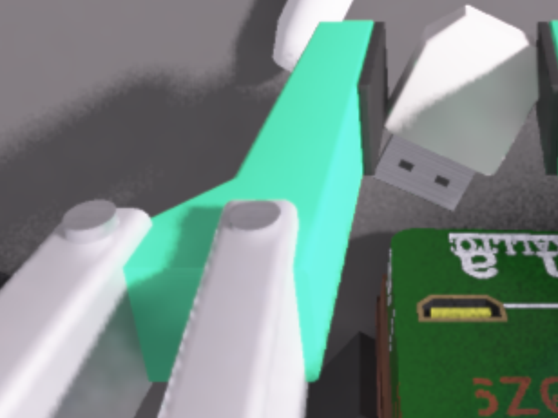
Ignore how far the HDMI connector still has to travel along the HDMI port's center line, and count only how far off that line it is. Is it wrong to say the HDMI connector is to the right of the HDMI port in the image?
Yes
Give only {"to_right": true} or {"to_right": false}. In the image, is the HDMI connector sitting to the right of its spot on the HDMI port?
{"to_right": false}
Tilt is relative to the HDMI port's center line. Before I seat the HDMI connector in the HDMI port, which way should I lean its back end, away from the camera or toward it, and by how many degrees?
Toward the camera, by 6 degrees.
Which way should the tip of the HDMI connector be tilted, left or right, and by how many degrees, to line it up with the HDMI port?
Right, 20 degrees
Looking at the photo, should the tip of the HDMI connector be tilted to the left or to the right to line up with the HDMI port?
To the right.
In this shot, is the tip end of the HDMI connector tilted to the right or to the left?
It's tilted to the left.
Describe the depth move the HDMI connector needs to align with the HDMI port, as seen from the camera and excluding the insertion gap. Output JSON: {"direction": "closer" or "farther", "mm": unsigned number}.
{"direction": "farther", "mm": 10.4}
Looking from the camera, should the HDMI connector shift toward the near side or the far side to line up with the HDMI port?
Far side
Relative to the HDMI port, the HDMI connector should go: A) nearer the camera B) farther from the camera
B
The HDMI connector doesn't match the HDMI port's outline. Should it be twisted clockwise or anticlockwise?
anticlockwise
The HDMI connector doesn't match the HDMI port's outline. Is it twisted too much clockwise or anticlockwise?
clockwise
